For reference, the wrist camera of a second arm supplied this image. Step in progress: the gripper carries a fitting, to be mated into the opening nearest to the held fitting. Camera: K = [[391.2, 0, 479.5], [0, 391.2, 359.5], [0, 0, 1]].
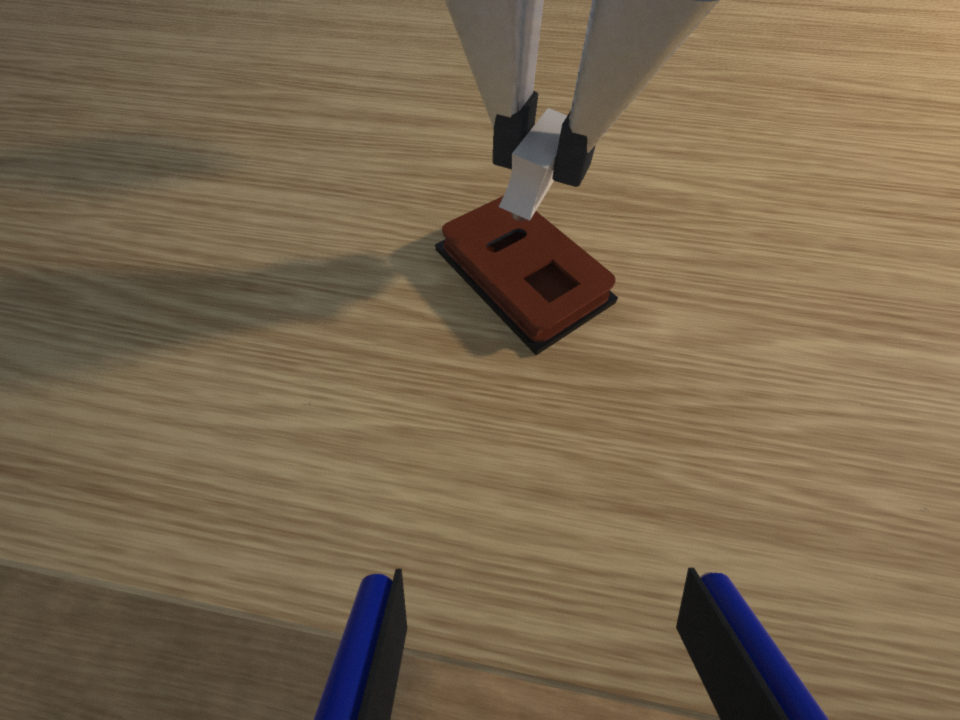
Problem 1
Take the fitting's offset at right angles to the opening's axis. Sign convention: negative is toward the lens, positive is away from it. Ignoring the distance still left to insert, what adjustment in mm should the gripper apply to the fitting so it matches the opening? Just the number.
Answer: 3

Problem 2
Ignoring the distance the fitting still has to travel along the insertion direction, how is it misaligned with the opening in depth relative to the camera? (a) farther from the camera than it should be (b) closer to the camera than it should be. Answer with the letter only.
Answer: b

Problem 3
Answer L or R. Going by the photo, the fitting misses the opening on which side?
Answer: R

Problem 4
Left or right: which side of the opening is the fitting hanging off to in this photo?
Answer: right

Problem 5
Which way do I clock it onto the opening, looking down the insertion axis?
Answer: Clockwise

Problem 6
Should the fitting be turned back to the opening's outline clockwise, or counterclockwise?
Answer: clockwise

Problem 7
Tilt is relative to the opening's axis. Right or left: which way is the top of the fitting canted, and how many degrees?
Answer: Right, 9 degrees

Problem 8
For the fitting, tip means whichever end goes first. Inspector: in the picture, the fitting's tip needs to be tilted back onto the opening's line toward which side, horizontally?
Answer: Right
